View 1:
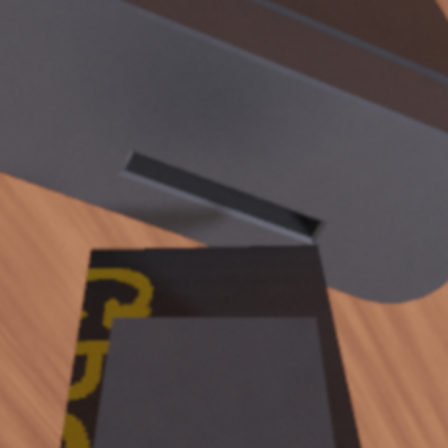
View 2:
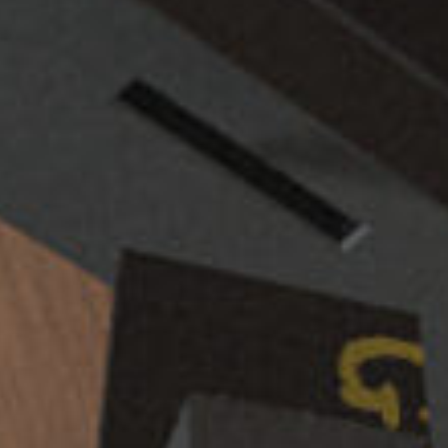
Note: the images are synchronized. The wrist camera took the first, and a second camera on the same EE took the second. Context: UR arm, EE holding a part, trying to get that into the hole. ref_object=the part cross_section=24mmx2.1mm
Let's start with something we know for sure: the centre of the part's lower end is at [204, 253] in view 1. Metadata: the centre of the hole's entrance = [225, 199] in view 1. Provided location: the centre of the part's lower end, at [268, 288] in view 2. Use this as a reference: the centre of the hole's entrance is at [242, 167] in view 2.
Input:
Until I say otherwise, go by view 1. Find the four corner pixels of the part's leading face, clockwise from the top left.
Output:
[90, 247], [317, 243], [316, 259], [92, 263]

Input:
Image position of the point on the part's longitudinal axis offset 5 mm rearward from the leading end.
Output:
[205, 284]

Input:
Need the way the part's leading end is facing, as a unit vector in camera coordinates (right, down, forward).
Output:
[-0.03, -0.49, 0.87]

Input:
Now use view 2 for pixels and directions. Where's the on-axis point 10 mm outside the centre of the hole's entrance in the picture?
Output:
[243, 255]

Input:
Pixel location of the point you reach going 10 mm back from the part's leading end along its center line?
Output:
[268, 389]

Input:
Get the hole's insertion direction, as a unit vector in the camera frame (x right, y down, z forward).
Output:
[0.00, -0.54, 0.84]

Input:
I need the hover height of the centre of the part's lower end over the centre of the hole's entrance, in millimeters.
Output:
11.7 mm

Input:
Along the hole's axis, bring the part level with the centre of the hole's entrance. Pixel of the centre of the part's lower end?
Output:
[266, 185]

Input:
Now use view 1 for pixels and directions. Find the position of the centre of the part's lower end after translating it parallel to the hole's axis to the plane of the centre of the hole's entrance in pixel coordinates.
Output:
[204, 190]

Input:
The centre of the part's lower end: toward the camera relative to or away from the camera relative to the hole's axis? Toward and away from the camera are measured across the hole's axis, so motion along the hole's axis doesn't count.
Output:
Toward

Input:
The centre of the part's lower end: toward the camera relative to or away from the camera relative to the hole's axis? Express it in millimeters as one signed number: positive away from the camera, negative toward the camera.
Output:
-1.3

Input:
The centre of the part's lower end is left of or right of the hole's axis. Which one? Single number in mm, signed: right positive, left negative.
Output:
-2.4

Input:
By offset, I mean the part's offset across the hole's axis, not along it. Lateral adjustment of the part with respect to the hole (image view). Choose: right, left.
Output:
Right

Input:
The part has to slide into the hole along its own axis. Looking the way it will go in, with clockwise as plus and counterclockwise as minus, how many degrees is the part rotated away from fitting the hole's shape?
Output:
-24°

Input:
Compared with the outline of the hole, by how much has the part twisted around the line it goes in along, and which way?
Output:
Anticlockwise, 24°.

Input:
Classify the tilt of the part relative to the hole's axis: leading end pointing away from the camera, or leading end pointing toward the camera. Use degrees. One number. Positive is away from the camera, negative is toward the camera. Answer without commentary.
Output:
0

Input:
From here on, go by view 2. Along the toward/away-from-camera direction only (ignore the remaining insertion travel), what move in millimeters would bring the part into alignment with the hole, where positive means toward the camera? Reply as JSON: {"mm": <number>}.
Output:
{"mm": 1.9}
